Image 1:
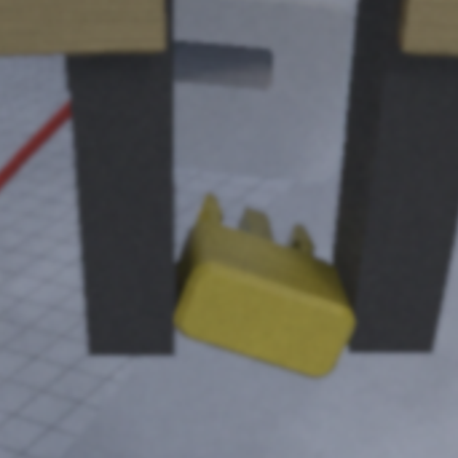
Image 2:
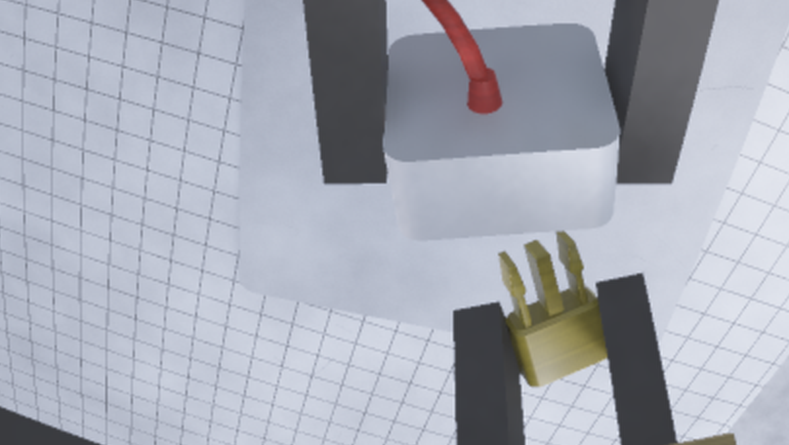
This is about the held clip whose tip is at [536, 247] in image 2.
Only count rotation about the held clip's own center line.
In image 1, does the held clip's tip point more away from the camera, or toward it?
away
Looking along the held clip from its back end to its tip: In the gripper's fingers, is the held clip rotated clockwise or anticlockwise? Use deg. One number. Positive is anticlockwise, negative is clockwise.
-20
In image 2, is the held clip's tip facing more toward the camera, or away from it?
toward
